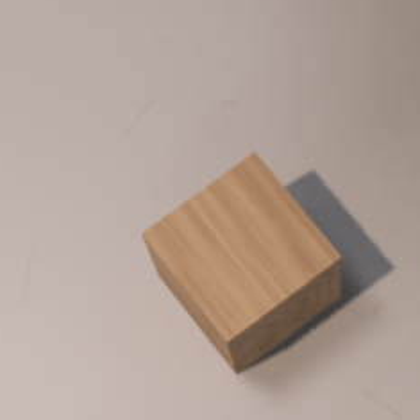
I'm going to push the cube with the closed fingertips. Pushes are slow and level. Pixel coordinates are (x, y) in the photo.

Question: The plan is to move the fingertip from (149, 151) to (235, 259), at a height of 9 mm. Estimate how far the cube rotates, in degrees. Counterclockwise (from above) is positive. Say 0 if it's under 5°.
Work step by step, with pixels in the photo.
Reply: In the photo, it goes mostly down.
The center of mass is at (245, 266). Projected to the push's height, it's at (247, 276).
The push's line passes through the center of mass.
Pushing down, through the center of mass, slides it with almost no turn.
Answer: 0
